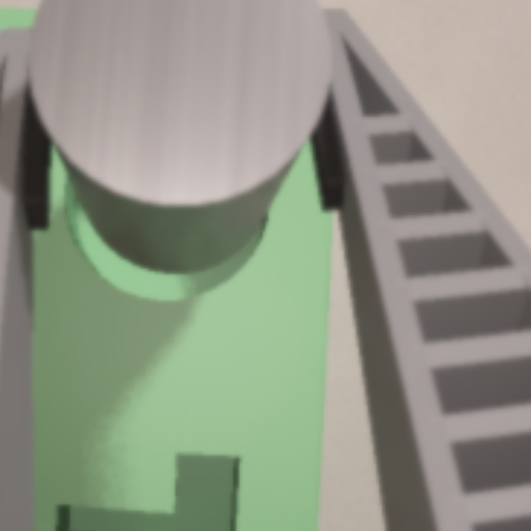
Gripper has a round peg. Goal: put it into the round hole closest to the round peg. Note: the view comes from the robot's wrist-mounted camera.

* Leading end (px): (175, 178)
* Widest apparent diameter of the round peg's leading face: 193 px
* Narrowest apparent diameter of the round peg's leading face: 188 px
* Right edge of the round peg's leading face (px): (272, 179)
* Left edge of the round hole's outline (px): (63, 195)
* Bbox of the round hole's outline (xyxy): [63, 97, 269, 299]
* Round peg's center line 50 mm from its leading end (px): (179, 76)
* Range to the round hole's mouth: 16.7 cm
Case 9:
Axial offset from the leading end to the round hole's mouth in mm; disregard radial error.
Hard to tell when looking along the axis: probably 9 to 27 mm. A look from the side would settle it.
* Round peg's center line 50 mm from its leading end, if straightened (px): (166, 100)
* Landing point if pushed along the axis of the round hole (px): (177, 193)
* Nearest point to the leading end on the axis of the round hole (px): (164, 183)
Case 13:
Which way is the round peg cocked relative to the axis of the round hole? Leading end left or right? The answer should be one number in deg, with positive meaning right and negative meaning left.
-1.2
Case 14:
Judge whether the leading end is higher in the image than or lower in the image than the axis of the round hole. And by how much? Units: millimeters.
Higher, 0.6 mm
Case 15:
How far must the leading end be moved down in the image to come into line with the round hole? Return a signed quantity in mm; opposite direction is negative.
0.6
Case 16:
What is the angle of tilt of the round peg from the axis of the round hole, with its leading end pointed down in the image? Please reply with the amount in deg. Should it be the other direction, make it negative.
2.3
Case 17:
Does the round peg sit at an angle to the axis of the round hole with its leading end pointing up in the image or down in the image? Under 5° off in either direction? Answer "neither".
neither
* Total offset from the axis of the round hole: 1.5 mm
